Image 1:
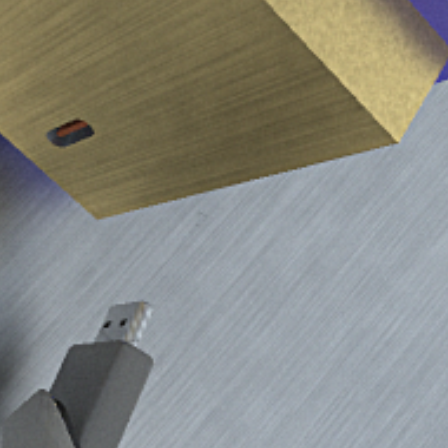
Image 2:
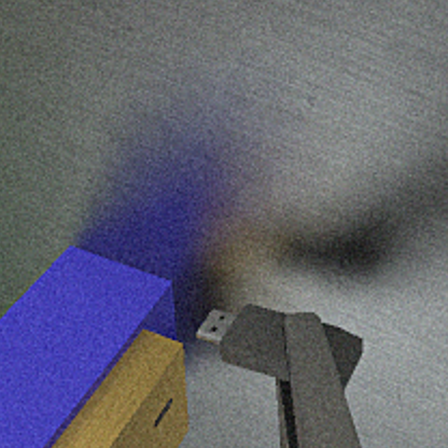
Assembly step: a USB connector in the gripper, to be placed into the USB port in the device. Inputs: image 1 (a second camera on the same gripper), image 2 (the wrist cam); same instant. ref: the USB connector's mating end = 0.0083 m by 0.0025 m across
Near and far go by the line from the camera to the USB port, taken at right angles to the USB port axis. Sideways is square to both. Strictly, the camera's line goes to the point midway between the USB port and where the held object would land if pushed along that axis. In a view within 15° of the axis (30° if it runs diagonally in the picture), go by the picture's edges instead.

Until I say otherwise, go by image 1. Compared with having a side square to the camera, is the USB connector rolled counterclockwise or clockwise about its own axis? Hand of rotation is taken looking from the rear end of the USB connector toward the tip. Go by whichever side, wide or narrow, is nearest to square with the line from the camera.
Clockwise

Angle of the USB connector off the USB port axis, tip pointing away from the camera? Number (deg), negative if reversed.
-1

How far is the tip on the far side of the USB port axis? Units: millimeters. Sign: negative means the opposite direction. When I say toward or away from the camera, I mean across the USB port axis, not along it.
19.3

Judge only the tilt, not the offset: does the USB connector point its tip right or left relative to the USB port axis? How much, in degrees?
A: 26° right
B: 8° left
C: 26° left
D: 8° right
B

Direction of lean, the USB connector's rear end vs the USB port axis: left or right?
Right
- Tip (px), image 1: [131, 306]
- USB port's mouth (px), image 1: [69, 133]
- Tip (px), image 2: [205, 323]
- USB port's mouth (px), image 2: [163, 413]
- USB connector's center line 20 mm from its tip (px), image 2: [290, 347]
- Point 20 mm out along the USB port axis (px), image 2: [240, 444]
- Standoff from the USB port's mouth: 6.4 mm
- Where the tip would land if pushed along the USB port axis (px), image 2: [179, 314]
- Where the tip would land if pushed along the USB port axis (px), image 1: [155, 269]

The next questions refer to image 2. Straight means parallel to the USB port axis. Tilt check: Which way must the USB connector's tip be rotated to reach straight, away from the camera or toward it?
The tip must be rotated 7° toward the camera.

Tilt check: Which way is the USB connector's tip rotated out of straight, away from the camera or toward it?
The tip is rotated 7° away from the camera.

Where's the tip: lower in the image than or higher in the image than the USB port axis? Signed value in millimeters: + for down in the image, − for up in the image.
-22.4
